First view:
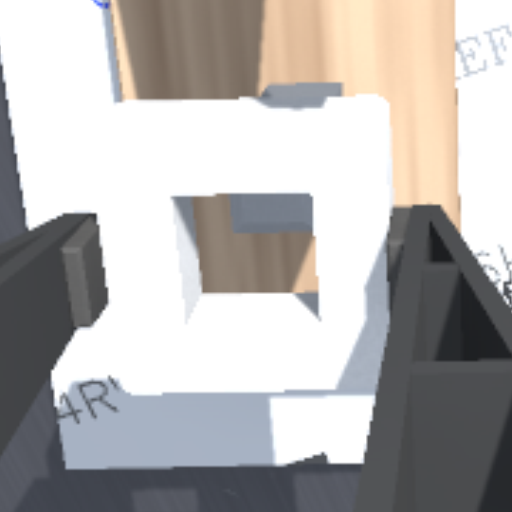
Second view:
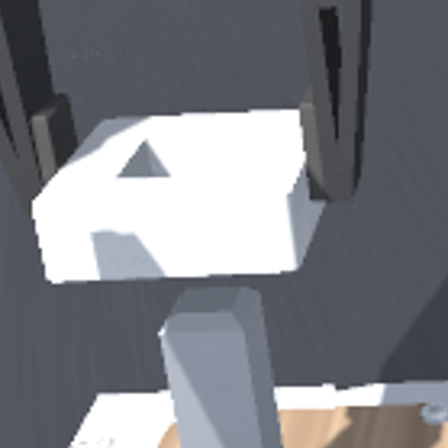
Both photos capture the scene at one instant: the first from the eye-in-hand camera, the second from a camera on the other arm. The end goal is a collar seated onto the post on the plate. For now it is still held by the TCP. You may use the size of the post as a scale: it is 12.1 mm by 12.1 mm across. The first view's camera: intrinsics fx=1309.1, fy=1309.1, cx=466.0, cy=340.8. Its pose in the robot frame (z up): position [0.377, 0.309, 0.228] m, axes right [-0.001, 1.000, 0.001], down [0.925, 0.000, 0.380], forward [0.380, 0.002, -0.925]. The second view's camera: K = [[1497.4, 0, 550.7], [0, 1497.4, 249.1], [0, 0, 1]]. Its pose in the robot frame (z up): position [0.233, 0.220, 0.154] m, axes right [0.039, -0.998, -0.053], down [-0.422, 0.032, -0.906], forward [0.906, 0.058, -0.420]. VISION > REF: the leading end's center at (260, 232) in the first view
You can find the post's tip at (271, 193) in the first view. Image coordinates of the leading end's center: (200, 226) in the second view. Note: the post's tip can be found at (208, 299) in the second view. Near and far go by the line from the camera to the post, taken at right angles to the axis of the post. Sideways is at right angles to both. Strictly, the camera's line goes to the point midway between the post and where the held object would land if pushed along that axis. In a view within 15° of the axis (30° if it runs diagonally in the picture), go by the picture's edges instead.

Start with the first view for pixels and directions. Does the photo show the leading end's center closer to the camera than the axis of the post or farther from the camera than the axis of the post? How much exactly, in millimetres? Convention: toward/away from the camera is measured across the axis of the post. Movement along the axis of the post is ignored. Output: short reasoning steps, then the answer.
The first view: leading end at (260, 232), post at (271, 193)
The second view: leading end at (200, 226), post at (208, 299)
Let g be the gap along the axis, d the offset away from the first view's camera, and s the offset to the right in the first view
s ≈ 0.9 mm
In the first view it looks 4.9 mm out along the axis: 0.31 g + 0.95 d - 0.01 s = 4.9
In the second view it looks 10.6 mm out along the axis: 0.9 g + 0.3 d + 0.31 s = 10.6
Solving: g = 10.9 mm, d = 1.6 mm
=> 1.6 mm farther
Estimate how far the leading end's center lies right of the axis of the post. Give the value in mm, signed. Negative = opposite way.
0.9
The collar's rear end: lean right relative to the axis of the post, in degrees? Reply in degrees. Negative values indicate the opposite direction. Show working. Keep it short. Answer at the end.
Leading end at (260, 232)
10 mm back along its center line: (248, 257)
If it were straight, that would be at (248, 257)
The difference has a component of 0.3 px right
At about 8.48 px/mm, that's 0.3 / 8.48 = 0.0 mm
Its rear end leans asin(0.0 / 10) = 0° that way
=> 0
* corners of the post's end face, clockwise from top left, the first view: (238, 165), (299, 163), (303, 222), (243, 223)
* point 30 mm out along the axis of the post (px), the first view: (234, 267)
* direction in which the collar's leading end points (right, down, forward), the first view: [0.00, -0.38, 0.92]
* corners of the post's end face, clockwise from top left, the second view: (187, 288), (241, 286), (230, 311), (174, 313)
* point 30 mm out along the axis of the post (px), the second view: (175, 103)
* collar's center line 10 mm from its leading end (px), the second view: (189, 161)
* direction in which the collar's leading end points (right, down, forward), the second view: [0.06, 0.91, 0.42]
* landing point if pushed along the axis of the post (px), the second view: (211, 293)
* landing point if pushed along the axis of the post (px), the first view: (272, 207)
